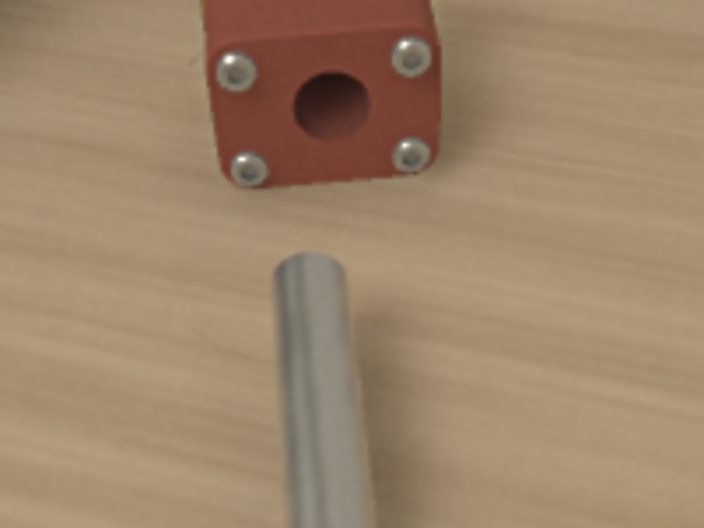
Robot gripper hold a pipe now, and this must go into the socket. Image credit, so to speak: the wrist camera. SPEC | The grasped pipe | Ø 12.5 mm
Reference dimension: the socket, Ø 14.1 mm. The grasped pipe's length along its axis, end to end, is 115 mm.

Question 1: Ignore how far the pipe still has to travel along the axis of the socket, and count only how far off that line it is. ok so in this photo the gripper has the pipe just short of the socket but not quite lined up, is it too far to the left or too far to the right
too far to the left

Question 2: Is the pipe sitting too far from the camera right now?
Yes

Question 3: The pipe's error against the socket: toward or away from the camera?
Away

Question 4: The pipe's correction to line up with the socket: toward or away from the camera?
Toward
